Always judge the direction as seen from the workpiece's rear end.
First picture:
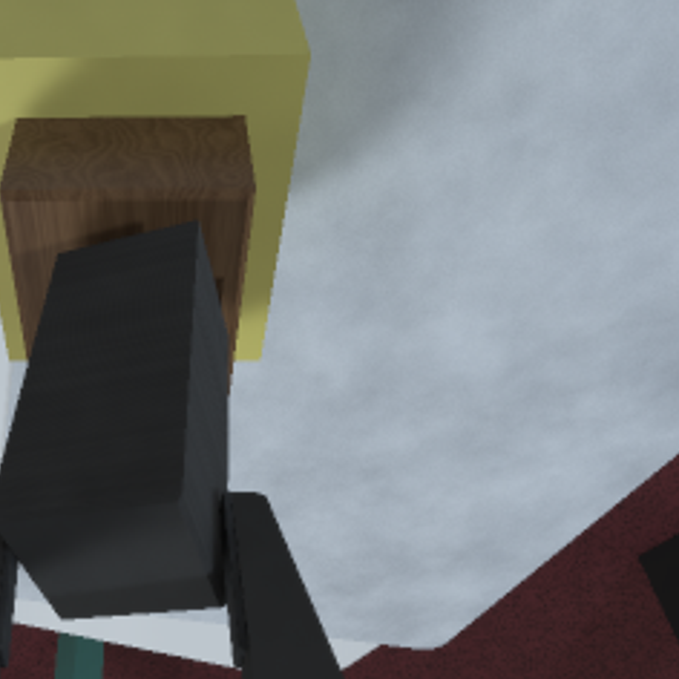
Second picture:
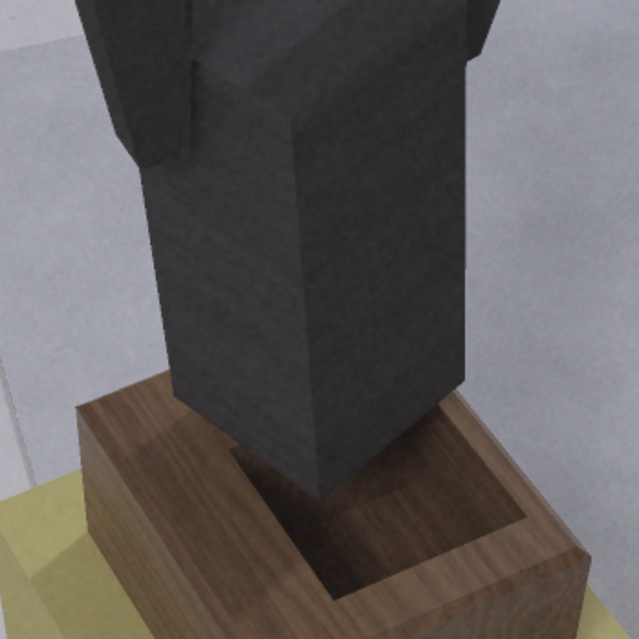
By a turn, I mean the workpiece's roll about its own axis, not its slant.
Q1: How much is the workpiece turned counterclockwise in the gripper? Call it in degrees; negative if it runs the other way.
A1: 17.9
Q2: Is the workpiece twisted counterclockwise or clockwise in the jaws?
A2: counterclockwise
